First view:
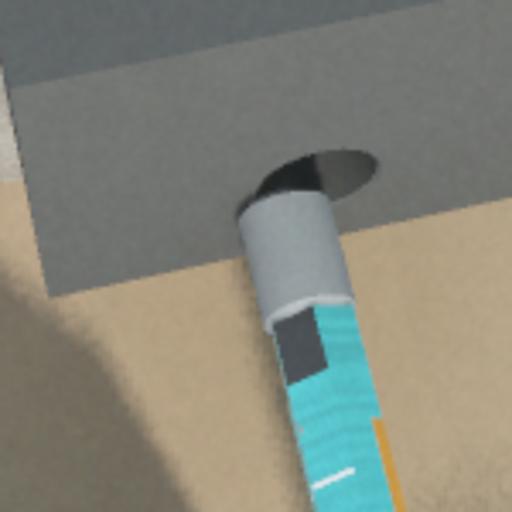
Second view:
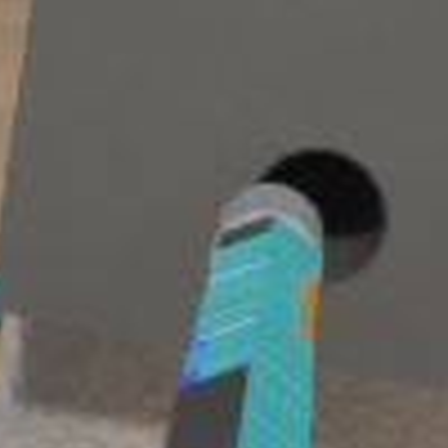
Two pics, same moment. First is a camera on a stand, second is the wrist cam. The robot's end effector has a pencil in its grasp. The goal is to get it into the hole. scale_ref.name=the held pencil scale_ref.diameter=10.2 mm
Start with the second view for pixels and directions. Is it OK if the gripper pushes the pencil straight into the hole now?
Not yet. Shift the pencil 4.6 mm right and 1.4 mm toward the top of the picture. Then slide it straight in.
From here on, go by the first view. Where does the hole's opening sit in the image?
(319, 182)
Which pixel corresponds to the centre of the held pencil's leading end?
(282, 204)
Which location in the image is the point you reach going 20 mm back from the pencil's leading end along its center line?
(324, 370)
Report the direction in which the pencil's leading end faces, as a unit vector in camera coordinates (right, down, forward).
[-0.27, -0.84, 0.48]
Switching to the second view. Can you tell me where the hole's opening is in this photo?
(317, 219)
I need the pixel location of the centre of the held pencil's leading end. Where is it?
(270, 233)
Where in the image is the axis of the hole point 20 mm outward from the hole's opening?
(315, 261)
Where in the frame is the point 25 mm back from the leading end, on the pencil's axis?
(260, 297)
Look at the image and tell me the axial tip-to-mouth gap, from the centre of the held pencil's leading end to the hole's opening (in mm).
0.8
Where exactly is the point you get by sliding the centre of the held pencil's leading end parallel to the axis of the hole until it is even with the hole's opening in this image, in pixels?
(270, 232)
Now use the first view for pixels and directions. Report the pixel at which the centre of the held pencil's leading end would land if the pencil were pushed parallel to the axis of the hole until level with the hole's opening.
(281, 198)
